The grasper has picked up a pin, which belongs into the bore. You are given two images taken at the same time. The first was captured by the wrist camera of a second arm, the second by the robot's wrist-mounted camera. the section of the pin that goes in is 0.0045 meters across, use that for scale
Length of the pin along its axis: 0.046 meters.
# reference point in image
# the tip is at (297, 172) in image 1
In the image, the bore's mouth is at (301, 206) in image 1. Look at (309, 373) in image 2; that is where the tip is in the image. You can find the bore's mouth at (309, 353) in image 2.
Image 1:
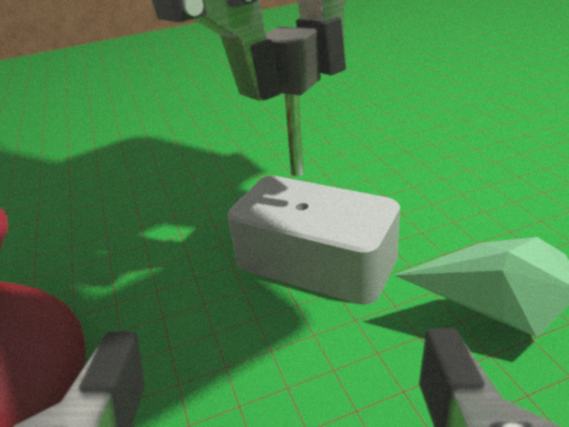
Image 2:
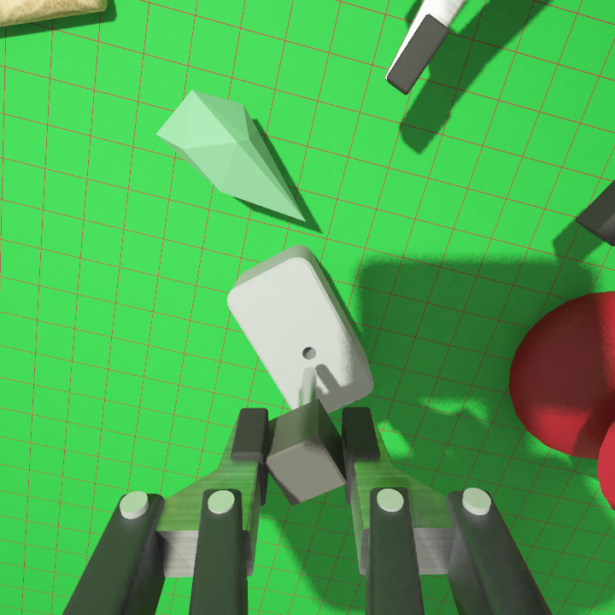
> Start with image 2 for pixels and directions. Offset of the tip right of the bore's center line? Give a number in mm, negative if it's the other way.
+0.2

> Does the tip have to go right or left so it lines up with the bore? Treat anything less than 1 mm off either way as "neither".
neither

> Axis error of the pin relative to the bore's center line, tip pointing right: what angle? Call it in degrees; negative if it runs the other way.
+1.4

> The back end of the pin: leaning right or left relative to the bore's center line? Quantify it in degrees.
1.4° left

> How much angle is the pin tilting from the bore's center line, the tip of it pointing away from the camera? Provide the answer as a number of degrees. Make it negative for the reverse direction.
-0.1
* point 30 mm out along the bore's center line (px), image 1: (294, 129)
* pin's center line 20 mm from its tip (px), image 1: (293, 117)
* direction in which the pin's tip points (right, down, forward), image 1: [0.08, 0.82, 0.57]
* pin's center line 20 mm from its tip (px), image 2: (308, 407)
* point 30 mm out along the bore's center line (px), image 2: (308, 398)
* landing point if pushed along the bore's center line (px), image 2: (310, 355)
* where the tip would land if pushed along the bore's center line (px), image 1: (300, 206)

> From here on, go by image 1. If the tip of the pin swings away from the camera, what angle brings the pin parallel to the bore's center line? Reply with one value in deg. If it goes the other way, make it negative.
+0.8
